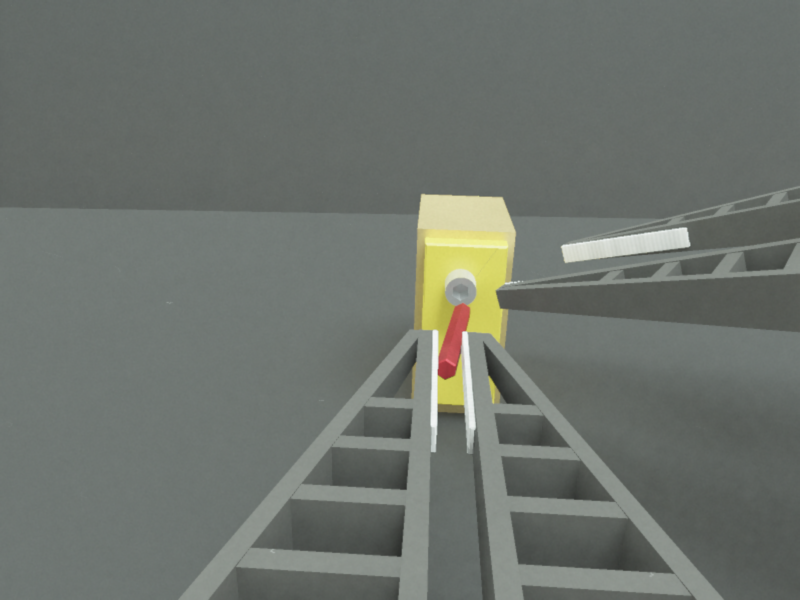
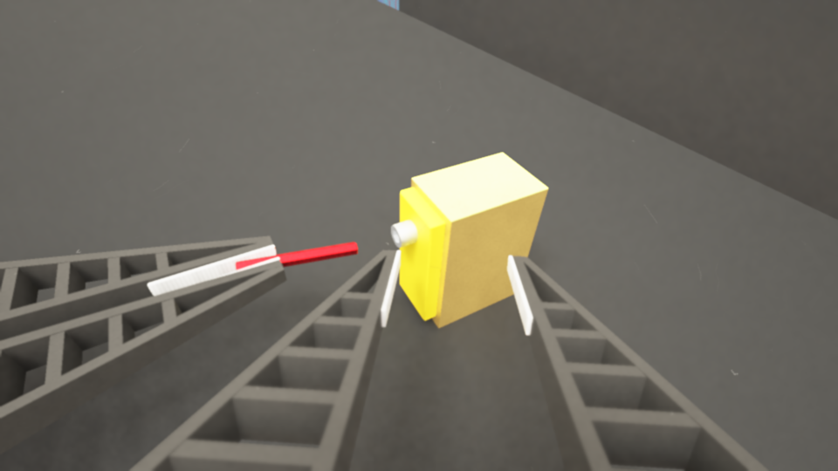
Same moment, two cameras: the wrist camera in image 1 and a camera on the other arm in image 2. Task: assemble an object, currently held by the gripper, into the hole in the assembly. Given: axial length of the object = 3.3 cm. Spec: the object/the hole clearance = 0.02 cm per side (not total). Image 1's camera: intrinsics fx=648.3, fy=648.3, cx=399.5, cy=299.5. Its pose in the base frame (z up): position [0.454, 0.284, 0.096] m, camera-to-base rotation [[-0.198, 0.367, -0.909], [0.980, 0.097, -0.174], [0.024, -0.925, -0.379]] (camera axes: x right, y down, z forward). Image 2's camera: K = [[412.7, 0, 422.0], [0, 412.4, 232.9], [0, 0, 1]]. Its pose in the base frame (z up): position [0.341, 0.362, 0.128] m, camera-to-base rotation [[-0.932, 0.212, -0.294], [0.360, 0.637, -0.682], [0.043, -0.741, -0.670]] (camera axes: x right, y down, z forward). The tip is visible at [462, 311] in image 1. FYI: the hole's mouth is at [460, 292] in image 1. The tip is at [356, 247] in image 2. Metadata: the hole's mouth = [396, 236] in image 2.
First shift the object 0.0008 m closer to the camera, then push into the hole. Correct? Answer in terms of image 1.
No. That move goes the wrong way. Tilt the object's back end 6 degrees right and 6 degrees farther from the camera, pivoting on its tip. Move the object 0.0008 m farther from the camera. Then push it straight in.
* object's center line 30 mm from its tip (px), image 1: [447, 362]
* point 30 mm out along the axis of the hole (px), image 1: [465, 348]
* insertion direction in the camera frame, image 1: [0.06, -0.38, 0.92]
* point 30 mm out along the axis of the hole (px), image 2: [302, 268]
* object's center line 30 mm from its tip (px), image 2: [249, 266]
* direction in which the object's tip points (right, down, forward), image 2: [0.92, -0.15, 0.37]
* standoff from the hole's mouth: 0.0133 m
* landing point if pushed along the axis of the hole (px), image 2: [395, 234]
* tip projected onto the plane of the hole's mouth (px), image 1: [460, 289]

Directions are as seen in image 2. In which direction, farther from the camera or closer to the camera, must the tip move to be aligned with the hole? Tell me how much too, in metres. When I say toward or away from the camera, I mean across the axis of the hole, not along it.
farther, 0.0005 m
